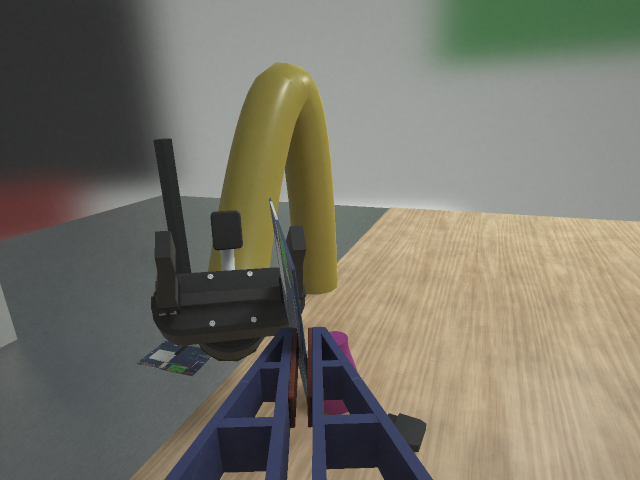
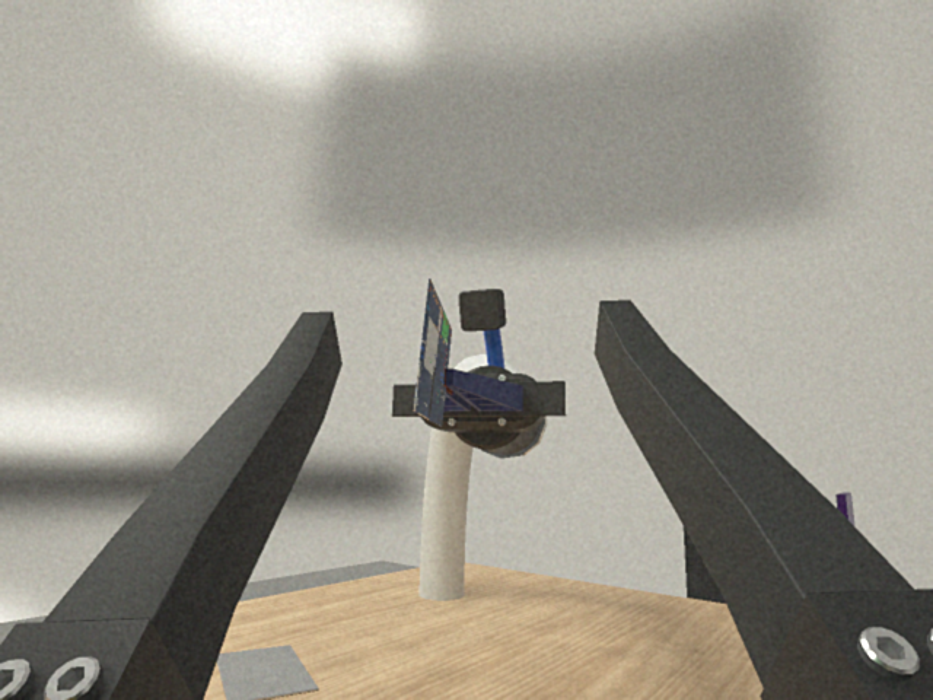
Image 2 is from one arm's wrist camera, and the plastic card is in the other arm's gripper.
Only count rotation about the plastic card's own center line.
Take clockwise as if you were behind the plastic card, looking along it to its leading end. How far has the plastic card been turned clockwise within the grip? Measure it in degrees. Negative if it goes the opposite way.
-5
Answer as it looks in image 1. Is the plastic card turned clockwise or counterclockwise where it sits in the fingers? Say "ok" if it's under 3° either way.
Counterclockwise
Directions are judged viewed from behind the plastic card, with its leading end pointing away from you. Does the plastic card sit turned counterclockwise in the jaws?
Yes
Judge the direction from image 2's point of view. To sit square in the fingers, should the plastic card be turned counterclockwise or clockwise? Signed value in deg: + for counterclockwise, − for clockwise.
5
